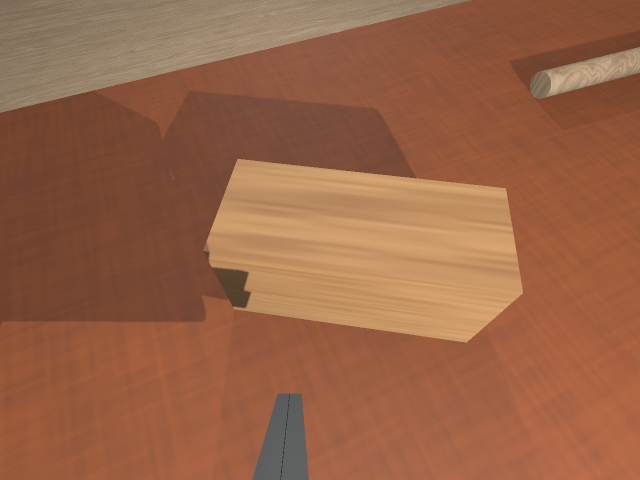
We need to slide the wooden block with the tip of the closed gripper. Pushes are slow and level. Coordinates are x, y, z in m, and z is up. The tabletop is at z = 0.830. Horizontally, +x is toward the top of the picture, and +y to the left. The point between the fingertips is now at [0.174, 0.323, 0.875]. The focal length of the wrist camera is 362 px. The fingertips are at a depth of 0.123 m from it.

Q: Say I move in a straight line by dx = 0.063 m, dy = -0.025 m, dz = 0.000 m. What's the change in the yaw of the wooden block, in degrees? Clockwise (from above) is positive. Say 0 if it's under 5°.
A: 0

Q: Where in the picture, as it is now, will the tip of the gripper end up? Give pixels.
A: [354, 249]

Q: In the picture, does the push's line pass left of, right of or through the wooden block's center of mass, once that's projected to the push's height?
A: Through it

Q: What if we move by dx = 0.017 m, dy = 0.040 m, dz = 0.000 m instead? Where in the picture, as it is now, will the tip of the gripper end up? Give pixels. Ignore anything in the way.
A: [183, 357]

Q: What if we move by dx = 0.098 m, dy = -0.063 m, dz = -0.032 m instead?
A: [414, 225]

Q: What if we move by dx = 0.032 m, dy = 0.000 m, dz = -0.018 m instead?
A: [296, 333]

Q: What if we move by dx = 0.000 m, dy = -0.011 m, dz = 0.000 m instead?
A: [323, 408]

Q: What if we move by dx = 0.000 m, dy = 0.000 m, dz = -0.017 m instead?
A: [293, 414]

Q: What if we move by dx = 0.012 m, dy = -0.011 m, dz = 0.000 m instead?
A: [323, 370]

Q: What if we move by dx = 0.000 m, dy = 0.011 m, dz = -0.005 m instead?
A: [259, 410]
